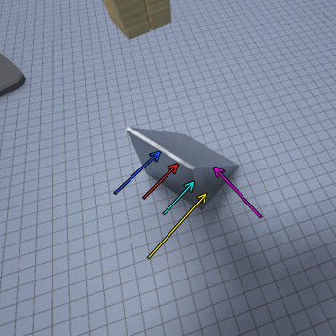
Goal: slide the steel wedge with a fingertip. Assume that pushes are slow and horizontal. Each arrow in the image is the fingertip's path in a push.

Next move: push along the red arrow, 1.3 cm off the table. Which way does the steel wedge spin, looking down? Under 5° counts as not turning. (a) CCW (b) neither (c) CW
c
